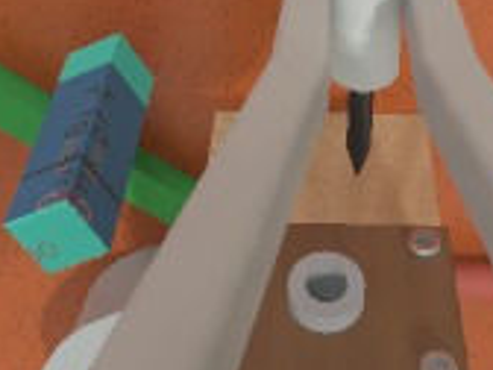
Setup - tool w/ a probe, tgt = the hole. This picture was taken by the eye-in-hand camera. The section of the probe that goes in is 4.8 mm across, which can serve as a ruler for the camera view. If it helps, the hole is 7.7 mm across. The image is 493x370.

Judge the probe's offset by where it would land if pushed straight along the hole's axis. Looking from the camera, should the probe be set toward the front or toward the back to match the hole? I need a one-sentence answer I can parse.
It should be set toward the front.
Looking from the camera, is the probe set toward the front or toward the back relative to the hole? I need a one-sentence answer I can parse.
It is set toward the back.
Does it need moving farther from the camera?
No.
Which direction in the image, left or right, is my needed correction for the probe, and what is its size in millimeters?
Left, 5.0 mm
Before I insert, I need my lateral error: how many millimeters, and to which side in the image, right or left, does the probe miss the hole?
5.0 mm, right
